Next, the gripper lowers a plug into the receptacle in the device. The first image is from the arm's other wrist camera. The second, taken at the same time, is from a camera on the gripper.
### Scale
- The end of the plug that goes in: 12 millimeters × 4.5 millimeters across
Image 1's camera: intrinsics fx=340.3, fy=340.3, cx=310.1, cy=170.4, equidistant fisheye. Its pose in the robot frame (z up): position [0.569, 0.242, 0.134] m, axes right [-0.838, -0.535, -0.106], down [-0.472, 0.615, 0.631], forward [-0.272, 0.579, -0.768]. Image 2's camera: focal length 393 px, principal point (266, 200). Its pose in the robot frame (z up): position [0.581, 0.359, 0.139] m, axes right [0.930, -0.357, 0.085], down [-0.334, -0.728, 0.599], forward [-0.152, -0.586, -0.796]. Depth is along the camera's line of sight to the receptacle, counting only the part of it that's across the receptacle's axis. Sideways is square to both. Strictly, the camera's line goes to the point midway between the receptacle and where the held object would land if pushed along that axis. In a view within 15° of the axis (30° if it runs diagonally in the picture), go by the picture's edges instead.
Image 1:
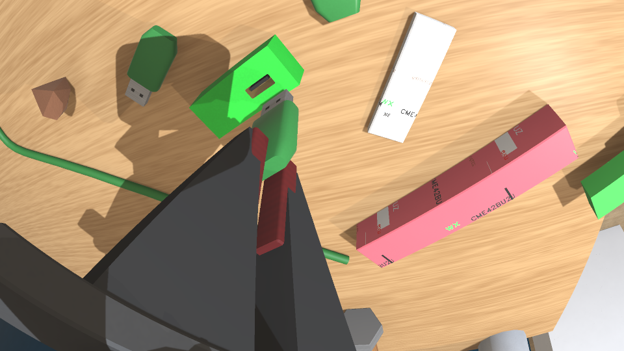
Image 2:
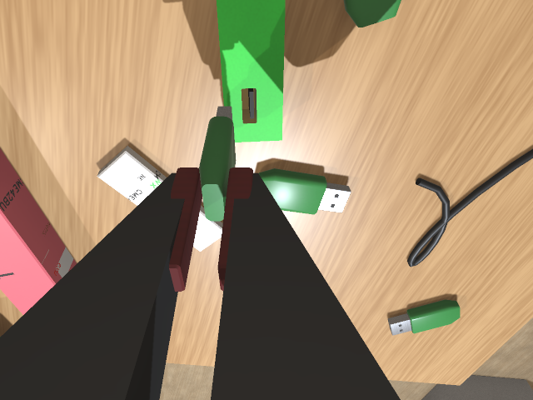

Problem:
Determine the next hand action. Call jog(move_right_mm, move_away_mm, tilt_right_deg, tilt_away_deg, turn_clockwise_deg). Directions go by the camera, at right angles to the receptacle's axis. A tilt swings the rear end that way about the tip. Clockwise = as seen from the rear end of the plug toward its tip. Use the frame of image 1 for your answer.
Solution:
jog(-8.8, -0.4, -6, 1, 0)
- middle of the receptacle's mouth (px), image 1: (259, 86)
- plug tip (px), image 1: (277, 100)
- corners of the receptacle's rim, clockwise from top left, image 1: (244, 90), (267, 73), (275, 83), (252, 99)
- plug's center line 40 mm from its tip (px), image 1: (267, 168)
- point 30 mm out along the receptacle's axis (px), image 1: (238, 126)
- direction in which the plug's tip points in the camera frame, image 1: [0.00, -0.66, 0.76]
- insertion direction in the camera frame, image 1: [0.11, -0.63, 0.77]
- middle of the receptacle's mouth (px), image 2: (249, 106)
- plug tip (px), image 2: (225, 122)
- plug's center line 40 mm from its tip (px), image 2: (213, 202)
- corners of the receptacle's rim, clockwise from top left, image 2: (241, 88), (256, 88), (256, 123), (242, 123)
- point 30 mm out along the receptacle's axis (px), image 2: (254, 151)
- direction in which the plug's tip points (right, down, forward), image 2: [0.00, -0.66, 0.76]
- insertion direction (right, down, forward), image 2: [-0.09, -0.60, 0.80]
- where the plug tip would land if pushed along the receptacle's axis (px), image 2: (225, 117)
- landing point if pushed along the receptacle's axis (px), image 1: (279, 96)
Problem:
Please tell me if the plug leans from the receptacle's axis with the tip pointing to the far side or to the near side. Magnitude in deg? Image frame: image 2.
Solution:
near side, 3.9 degrees
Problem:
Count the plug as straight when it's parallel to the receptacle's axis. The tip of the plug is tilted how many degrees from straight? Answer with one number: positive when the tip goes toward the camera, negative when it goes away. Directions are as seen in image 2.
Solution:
+3.9°
